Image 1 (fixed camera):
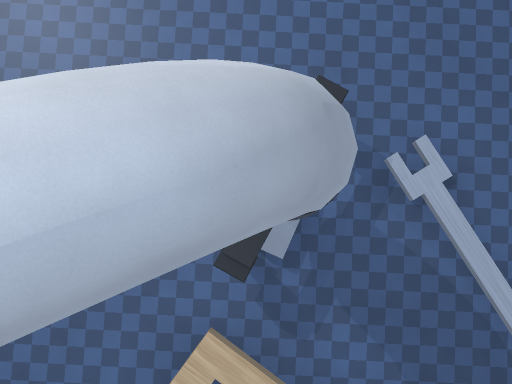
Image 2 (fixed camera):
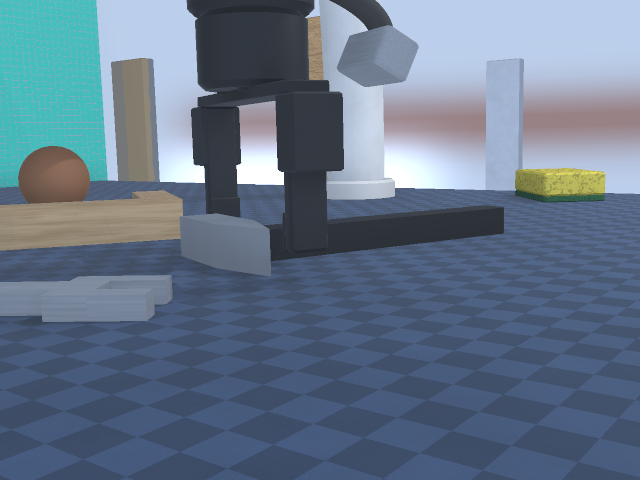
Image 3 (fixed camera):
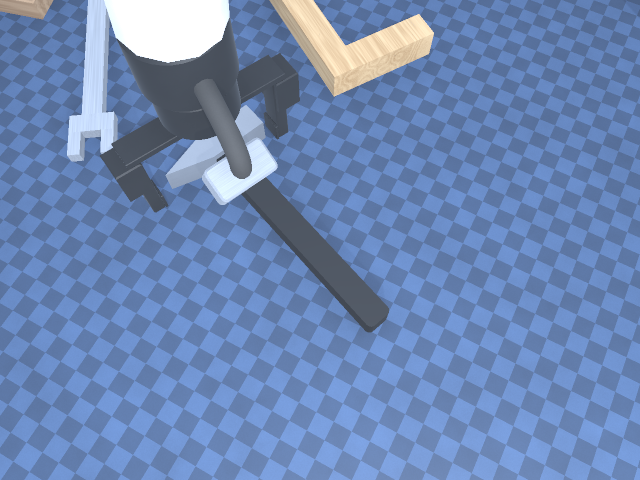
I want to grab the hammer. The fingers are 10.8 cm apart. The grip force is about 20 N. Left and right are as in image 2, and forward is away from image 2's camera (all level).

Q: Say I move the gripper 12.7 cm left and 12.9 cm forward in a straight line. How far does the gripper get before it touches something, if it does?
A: About 1.2 cm
